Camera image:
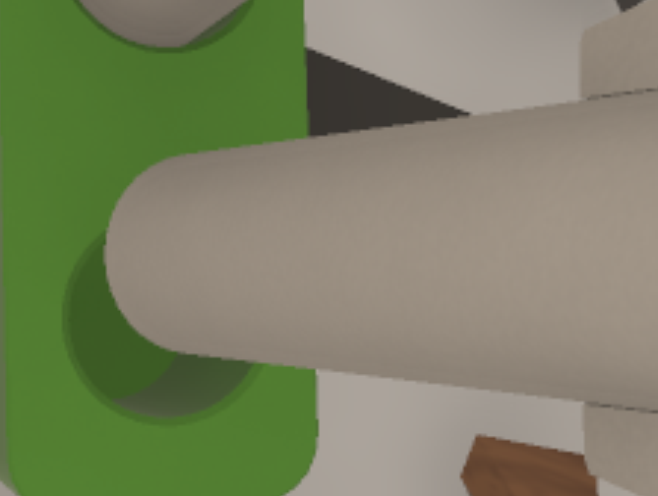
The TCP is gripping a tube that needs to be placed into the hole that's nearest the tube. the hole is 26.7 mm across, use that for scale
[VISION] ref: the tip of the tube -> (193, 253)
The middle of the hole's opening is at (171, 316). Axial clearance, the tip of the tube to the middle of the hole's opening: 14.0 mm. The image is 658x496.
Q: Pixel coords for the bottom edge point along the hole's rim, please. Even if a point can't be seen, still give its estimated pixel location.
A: (170, 417)
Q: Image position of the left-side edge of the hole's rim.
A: (70, 316)
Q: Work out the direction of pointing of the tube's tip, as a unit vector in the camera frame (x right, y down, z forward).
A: [-0.59, 0.02, 0.81]
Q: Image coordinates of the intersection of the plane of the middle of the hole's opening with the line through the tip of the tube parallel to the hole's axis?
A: (165, 258)
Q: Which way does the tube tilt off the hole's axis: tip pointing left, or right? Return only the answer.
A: left
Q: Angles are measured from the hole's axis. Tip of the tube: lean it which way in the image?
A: Right
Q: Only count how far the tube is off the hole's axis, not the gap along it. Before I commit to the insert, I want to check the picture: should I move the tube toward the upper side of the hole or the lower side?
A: Move it toward the lower side in the picture.
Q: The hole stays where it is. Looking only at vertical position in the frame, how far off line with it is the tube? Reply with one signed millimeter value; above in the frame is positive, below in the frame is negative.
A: +7.6 mm
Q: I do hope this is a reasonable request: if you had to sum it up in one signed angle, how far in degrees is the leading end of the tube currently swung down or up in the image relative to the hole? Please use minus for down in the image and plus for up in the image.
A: +2°
